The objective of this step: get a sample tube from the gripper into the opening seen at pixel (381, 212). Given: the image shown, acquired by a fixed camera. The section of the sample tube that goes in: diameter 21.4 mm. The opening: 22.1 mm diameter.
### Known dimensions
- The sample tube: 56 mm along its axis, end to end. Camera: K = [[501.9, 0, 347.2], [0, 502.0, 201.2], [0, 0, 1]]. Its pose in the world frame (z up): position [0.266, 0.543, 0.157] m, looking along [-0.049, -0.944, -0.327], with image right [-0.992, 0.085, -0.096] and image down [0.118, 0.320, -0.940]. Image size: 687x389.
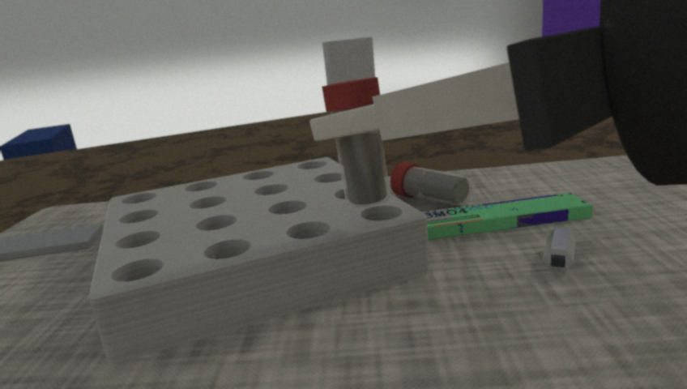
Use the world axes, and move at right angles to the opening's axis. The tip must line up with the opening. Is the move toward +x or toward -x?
-x
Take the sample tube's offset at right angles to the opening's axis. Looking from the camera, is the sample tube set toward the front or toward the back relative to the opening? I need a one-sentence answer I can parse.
It is set toward the front.
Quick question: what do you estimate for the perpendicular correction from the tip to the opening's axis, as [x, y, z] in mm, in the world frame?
[-7.9, -18.7, 0.0]
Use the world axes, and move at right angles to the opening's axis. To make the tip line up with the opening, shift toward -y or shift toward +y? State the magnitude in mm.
19 mm -y
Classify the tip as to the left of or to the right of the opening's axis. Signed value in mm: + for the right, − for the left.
-6
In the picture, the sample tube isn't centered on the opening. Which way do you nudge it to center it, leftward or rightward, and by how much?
Rightward, 6 mm
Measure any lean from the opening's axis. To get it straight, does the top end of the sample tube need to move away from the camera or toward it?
Toward
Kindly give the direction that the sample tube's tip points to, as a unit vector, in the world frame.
[-0.06, 0.07, -1.00]
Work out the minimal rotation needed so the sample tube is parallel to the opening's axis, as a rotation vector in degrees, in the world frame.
[-4, -3, 0]
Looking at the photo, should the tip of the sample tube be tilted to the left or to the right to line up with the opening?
To the left.
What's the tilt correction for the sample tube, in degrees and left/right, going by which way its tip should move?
4° left
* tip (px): [368, 201]
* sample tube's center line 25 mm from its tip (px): [360, 149]
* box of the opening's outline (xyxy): [360, 205, 402, 220]
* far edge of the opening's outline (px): [380, 205]
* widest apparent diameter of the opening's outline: 42 px
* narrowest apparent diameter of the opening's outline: 15 px
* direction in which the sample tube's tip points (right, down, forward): [0.16, 0.95, 0.26]
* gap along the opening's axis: 14 mm
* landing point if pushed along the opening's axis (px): [370, 227]
